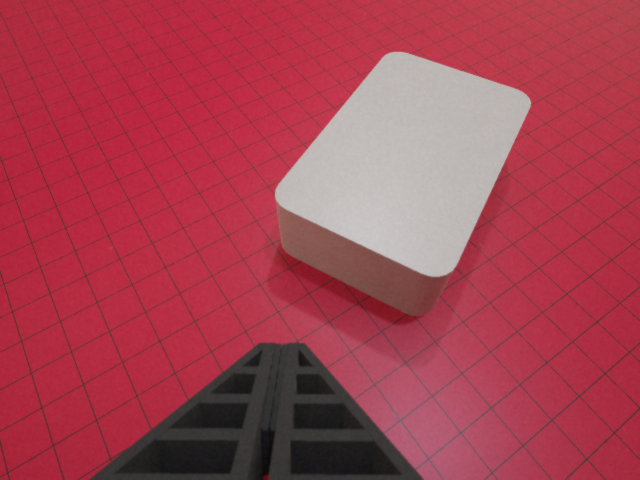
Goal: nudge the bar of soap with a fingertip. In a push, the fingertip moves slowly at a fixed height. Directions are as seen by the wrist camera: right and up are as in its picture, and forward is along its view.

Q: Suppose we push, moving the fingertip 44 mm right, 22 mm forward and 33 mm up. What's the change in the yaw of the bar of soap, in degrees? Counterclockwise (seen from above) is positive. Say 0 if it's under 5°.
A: 15

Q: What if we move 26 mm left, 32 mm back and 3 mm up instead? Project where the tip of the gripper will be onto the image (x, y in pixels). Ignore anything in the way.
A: [142, 395]
